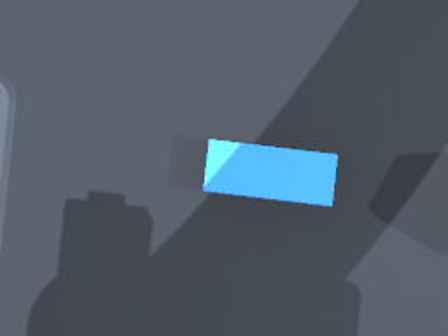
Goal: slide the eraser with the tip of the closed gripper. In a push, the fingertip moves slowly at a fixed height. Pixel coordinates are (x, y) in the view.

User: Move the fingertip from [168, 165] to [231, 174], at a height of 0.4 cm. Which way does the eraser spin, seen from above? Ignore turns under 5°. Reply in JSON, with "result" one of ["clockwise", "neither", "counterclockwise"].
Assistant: {"result": "neither"}
